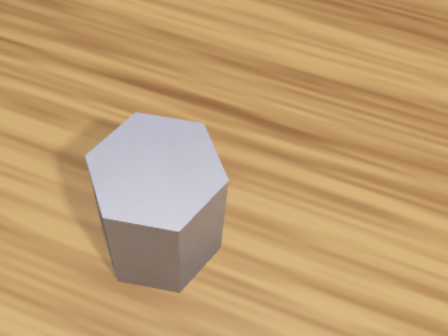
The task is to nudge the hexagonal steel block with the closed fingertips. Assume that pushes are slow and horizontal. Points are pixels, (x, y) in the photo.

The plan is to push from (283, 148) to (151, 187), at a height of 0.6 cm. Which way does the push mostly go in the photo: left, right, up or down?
left

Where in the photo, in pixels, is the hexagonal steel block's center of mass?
(158, 205)

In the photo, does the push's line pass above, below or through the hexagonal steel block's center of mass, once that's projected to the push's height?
Above it

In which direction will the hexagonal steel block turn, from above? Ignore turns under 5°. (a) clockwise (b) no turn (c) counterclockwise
c
